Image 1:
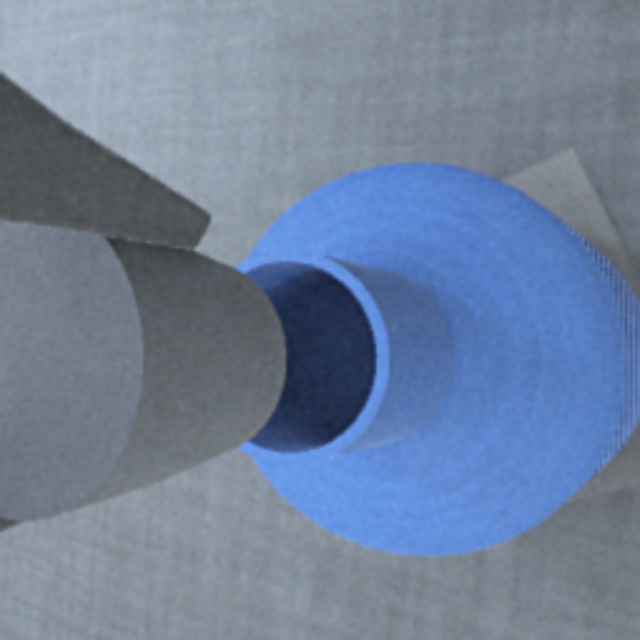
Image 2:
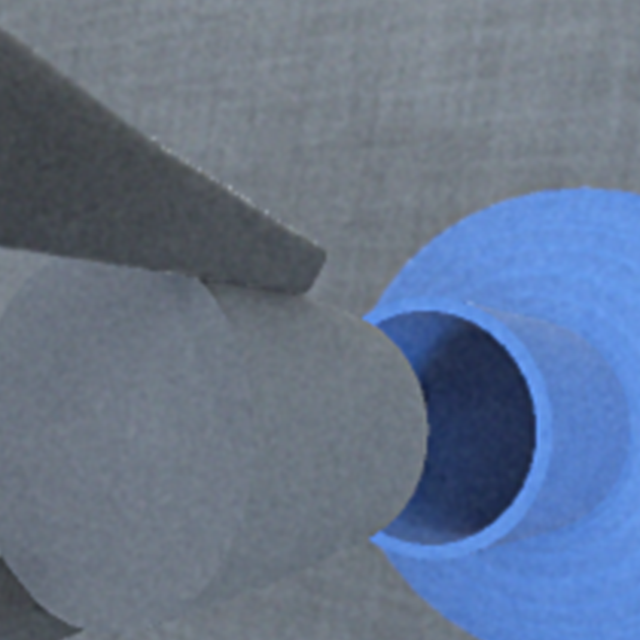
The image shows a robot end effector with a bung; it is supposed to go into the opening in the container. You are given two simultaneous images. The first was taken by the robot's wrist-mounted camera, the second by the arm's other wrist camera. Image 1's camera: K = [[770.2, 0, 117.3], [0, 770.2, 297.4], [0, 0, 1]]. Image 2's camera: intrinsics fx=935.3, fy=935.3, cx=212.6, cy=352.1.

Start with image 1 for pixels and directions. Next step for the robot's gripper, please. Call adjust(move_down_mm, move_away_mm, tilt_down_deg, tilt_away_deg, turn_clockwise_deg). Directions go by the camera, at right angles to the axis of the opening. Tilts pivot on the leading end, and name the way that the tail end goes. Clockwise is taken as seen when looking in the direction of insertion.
adjust(0.0, 0.0, 0, 0, 0)
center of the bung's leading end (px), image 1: (196, 357)
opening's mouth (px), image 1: (282, 356)
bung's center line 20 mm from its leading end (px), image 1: (103, 357)
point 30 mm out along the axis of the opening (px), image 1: (179, 356)
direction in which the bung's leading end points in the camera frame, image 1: [0.62, 0.06, 0.79]
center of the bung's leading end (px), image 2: (317, 428)
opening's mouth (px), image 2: (420, 426)
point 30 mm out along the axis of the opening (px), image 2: (295, 429)
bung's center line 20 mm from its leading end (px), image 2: (204, 430)
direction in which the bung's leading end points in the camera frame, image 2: [0.62, 0.05, 0.78]
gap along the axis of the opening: 26 mm
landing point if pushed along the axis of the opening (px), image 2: (420, 426)
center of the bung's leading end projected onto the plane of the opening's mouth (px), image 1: (281, 356)
